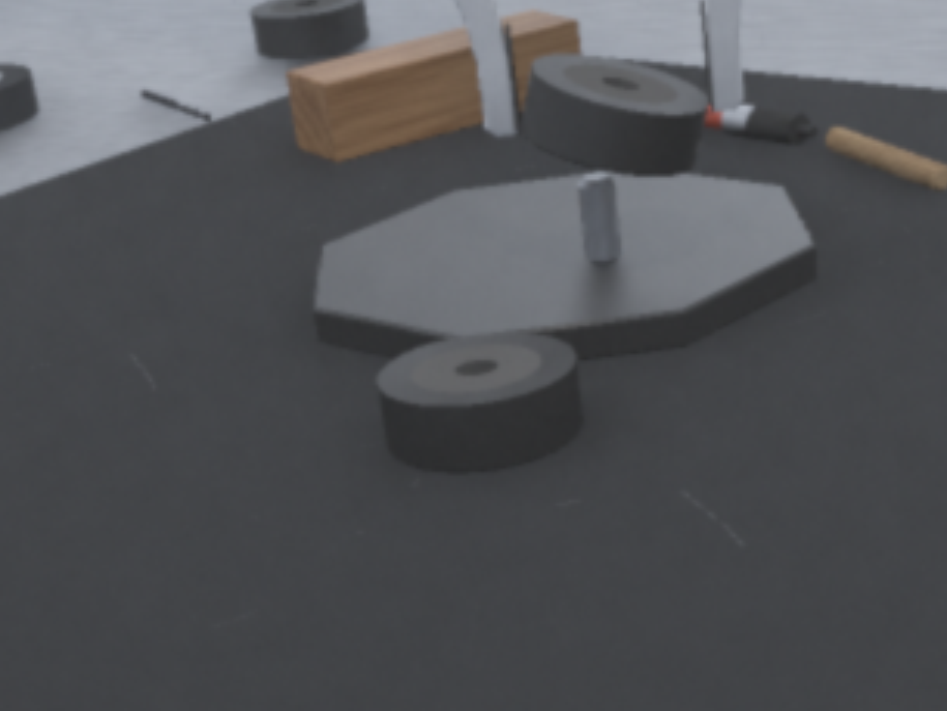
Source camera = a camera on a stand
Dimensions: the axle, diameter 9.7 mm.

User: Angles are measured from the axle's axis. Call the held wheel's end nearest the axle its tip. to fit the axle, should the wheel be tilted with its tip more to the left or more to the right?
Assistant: right
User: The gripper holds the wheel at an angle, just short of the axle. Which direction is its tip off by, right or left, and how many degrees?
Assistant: Left, 18 degrees
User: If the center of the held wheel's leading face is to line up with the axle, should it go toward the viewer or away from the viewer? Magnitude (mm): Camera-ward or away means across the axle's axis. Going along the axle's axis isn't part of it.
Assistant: Can't tell exactly from this view: somewhere between 8 mm toward and 4 mm away. I'd look again from closer, or from another side.
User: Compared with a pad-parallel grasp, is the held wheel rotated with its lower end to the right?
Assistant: No
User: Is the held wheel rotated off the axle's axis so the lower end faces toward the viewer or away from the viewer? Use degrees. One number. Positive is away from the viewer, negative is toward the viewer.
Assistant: 2
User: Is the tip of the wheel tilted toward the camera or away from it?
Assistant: away
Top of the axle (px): (595, 176)
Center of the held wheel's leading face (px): (607, 146)
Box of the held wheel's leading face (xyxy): [519, 116, 694, 178]
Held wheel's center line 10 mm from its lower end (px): (615, 108)
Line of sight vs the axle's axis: 74°
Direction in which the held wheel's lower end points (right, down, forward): [-0.19, 0.85, 0.49]
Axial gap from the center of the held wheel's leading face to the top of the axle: 8 mm
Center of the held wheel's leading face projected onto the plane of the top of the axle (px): (610, 175)
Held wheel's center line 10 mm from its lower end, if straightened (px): (603, 107)
